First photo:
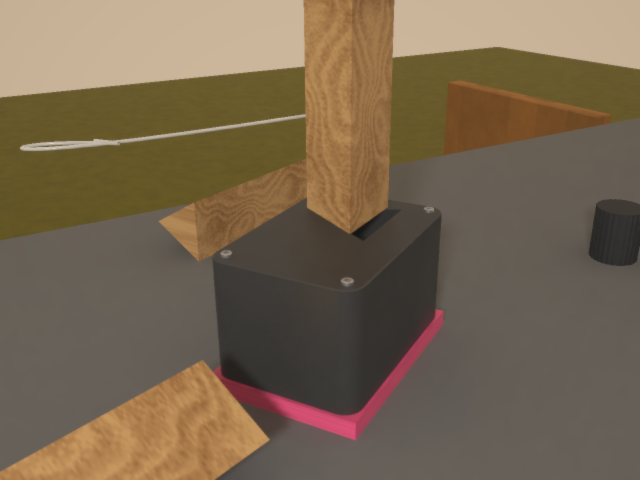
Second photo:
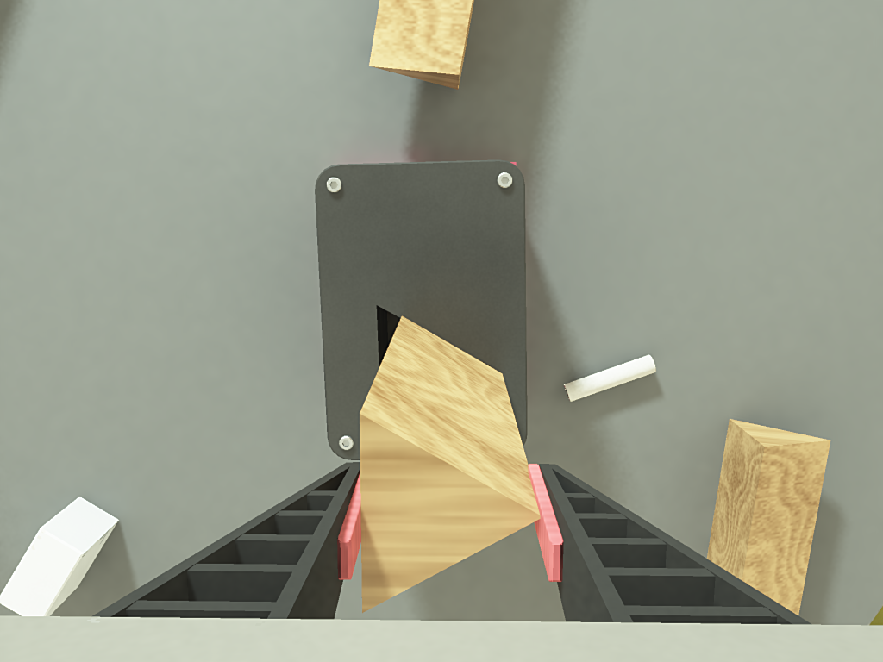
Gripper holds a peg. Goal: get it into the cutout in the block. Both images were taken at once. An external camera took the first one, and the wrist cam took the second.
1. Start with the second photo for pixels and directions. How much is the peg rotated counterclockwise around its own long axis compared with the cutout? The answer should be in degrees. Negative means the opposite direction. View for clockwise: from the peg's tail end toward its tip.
-2

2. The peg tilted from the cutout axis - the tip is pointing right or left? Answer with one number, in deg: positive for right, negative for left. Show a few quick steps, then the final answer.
Tip at (435, 373)
50 mm back along its center line: (430, 421)
If it were straight, that would be at (430, 421)
The difference has a component of 0.0 px right
At about 4.56 px/mm, that's 0.0 / 4.56 = 0.0 mm
Its tail end leans asin(0.0 / 50) = 0° that way
So: 0

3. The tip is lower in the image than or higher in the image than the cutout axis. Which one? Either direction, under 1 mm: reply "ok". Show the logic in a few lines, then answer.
Tip at (435, 373), cutout at (416, 368)
Gap along the axis ≈ 0.1 mm
Pushed straight in, it lands at (435, 373)
Its miss has a component of 4.7 px toward the bottom of the picture
Scale that way ≈ 3.49 px/mm
Offset = 4.7 / 3.49 = 1.3 mm
So: Lower

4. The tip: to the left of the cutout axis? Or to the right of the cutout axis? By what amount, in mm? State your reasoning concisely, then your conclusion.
Tip at (435, 373), cutout at (416, 368)
Gap along the axis ≈ 0.1 mm
Pushed straight in, it lands at (435, 373)
Its miss has a component of 19.0 px right
Scale that way ≈ 3.57 px/mm
Offset = 19.0 / 3.57 = 5.3 mm
So: Right, 5.3 mm
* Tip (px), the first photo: (348, 215)
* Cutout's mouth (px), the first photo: (358, 219)
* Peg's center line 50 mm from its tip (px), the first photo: (349, 86)
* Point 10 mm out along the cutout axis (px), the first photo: (359, 194)
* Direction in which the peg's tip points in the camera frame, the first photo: [0.01, 0.92, 0.40]
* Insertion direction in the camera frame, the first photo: [0.01, 0.92, 0.40]
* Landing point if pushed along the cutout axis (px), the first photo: (348, 216)

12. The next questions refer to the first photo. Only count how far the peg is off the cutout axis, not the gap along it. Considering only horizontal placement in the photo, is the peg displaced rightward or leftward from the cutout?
It's displaced leftward.

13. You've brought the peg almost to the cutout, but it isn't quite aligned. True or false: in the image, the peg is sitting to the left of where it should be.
True
